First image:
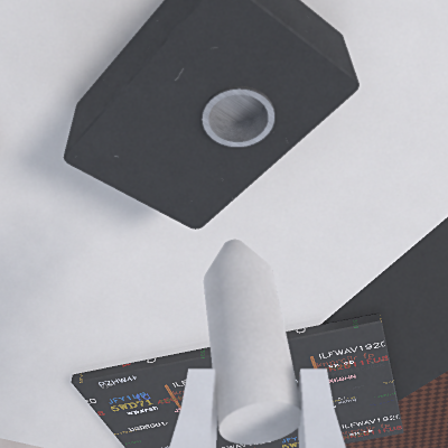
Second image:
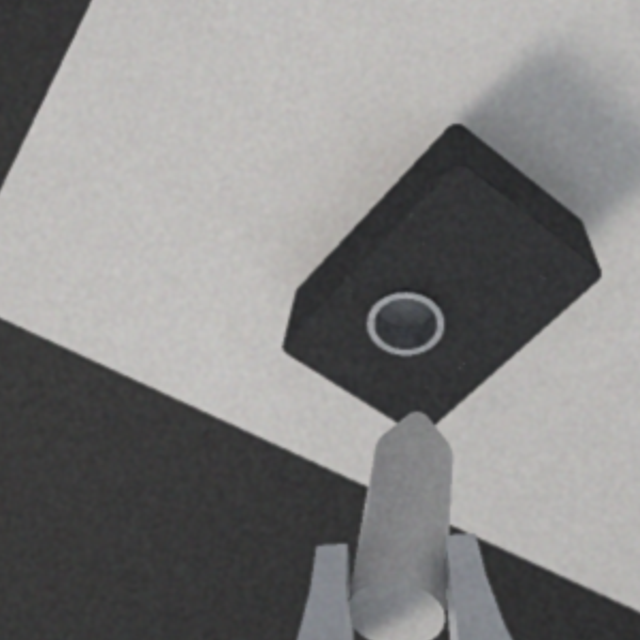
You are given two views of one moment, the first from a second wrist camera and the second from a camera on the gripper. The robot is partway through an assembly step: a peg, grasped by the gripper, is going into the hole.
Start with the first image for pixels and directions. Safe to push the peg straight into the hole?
No. Tilt the peg's tail end 5° to the left, pivoting on its tip. Shift the peg 3.1 mm to the right and 5.6 mm nearer to the camera. Then slide it straight in.
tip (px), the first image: [233, 246]
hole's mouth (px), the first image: [238, 119]
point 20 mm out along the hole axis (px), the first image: [242, 171]
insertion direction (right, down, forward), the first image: [-0.07, -0.64, 0.77]
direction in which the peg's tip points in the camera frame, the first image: [-0.15, -0.64, 0.75]
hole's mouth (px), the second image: [405, 324]
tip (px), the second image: [417, 421]
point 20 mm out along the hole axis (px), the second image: [404, 382]
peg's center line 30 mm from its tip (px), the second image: [402, 559]
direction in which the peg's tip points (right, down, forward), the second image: [0.07, -0.42, 0.90]
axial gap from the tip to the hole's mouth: 37.5 mm
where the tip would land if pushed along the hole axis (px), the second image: [417, 304]
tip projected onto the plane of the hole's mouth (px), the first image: [227, 137]
